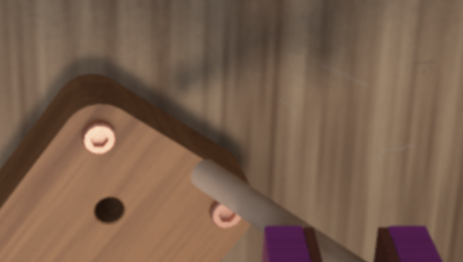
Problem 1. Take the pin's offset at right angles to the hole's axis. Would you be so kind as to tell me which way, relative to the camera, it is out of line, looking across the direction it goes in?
Toward the camera
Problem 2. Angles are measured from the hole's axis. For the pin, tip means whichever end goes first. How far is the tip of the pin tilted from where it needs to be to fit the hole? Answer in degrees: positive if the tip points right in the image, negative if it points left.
-26°
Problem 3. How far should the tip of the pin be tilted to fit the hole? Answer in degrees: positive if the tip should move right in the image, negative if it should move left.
+26°
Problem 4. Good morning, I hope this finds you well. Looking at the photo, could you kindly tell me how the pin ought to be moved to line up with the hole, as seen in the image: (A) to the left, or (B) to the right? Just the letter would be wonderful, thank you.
A
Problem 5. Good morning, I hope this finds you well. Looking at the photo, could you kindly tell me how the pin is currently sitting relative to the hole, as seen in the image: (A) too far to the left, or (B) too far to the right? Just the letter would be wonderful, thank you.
B
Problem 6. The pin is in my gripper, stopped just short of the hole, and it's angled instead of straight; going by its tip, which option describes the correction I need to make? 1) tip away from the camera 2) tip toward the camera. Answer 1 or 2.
1
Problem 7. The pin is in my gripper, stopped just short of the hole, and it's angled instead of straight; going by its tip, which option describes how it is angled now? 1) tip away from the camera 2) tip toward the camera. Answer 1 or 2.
2
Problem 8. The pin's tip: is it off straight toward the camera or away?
Toward, by 10°.
